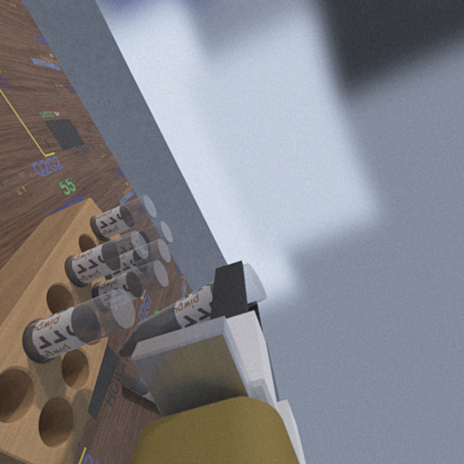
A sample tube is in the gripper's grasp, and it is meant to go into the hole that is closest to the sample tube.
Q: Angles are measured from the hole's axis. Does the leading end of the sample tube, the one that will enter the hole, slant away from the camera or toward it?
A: away

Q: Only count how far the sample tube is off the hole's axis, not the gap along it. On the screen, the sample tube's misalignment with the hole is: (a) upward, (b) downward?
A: (b) downward

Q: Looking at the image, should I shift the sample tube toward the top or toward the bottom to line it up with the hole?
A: Shift it toward the top of the image.

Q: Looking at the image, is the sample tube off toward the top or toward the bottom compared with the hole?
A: It's off toward the bottom of the image.

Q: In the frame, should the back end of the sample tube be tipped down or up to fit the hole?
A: down
